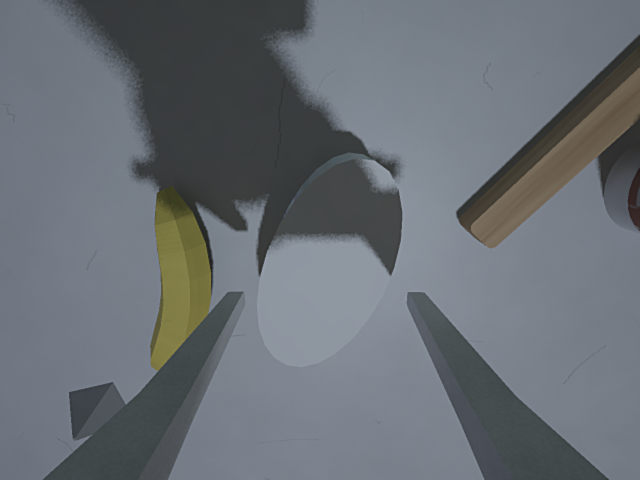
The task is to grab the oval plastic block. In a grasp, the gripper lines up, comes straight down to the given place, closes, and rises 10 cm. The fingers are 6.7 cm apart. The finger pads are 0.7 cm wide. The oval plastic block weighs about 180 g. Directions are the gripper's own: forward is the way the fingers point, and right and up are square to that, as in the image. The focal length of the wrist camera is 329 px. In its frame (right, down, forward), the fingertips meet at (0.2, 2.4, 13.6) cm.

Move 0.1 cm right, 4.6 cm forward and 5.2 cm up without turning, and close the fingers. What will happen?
It slips out as the fingers close.

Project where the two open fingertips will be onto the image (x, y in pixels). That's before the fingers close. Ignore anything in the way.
(260, 161) and (394, 160)

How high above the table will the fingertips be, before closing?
1.2 cm

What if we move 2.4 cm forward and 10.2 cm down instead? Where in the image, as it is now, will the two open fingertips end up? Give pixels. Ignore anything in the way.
(267, 435) and (383, 436)

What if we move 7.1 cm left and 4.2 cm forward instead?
(131, 260) and (255, 260)

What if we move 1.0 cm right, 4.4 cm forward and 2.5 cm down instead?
(284, 300) and (403, 300)
